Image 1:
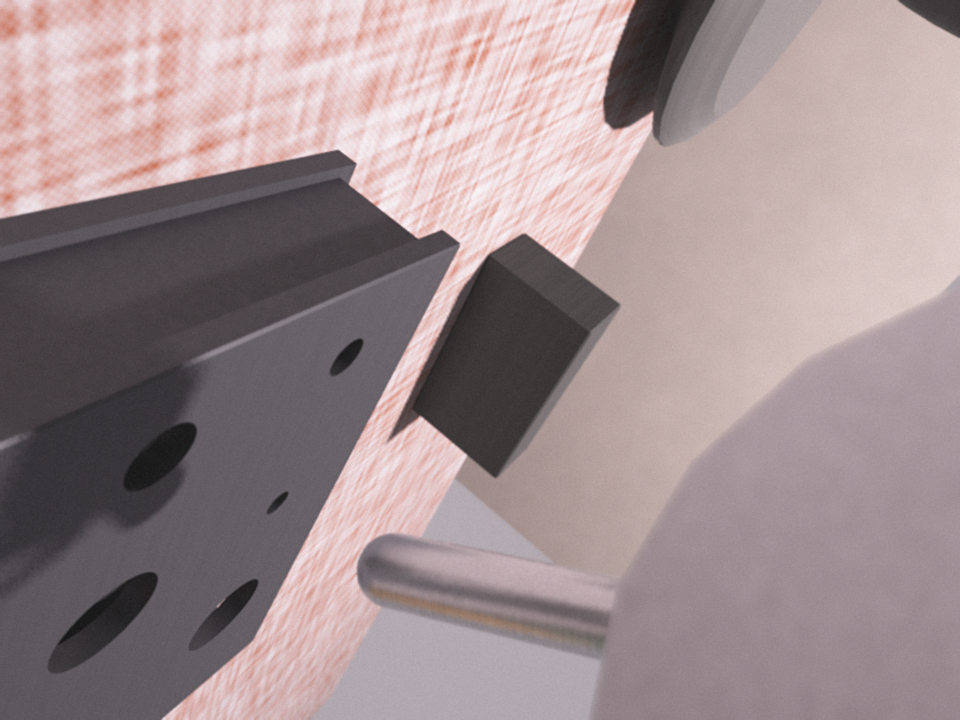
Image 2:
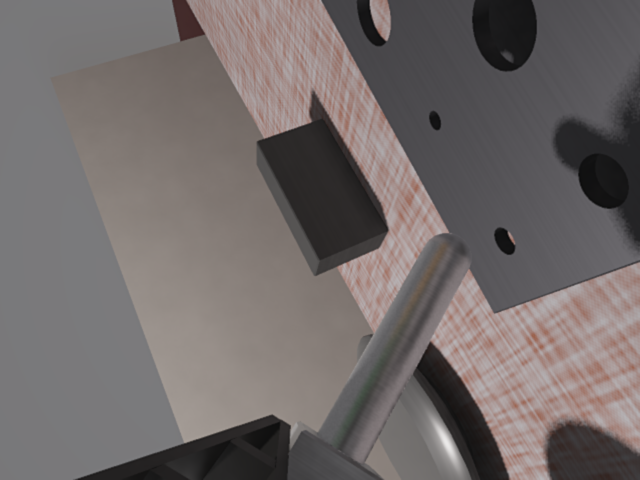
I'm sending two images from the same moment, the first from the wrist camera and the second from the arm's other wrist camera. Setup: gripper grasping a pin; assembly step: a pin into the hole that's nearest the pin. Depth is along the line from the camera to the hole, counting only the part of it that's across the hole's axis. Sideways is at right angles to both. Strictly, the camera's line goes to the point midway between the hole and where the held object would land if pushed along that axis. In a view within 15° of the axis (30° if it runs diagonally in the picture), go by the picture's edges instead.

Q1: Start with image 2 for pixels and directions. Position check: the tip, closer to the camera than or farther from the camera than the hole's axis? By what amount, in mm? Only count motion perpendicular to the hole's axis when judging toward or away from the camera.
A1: farther, 10.3 mm

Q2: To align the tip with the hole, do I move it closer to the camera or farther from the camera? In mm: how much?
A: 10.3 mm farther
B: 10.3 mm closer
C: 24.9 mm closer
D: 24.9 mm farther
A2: B
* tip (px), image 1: [362, 563]
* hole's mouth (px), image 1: [161, 457]
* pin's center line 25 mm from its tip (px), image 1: [564, 608]
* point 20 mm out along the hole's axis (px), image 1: [288, 575]
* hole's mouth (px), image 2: [602, 181]
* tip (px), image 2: [457, 237]
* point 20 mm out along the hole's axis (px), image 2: [509, 223]
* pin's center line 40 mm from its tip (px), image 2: [343, 443]
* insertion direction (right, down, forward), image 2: [0.89, -0.37, 0.27]
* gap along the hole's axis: 23.8 mm
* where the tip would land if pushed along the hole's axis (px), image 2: [559, 191]
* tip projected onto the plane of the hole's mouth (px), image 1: [221, 435]

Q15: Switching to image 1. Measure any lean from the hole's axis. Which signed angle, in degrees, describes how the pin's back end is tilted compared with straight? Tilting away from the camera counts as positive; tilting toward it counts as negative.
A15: -24°

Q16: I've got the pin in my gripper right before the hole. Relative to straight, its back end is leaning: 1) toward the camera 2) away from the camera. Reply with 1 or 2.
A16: 1
